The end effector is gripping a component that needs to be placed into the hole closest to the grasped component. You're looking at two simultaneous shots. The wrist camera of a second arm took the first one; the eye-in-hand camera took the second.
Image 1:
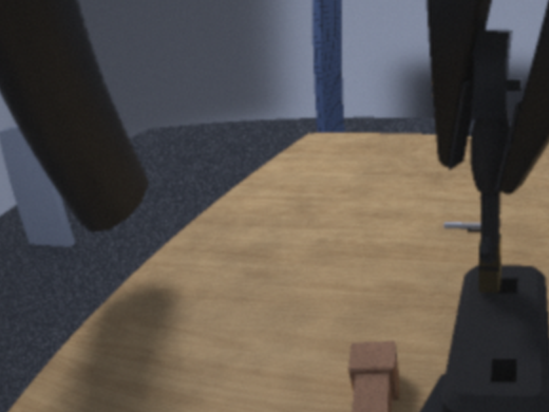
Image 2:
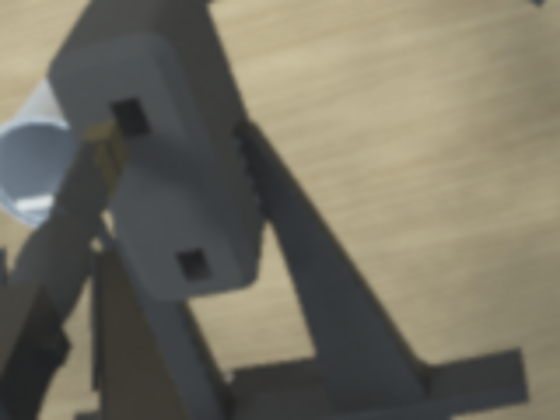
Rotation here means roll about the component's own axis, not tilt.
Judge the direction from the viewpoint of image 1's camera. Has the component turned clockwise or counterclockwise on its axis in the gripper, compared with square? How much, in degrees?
22° counterclockwise
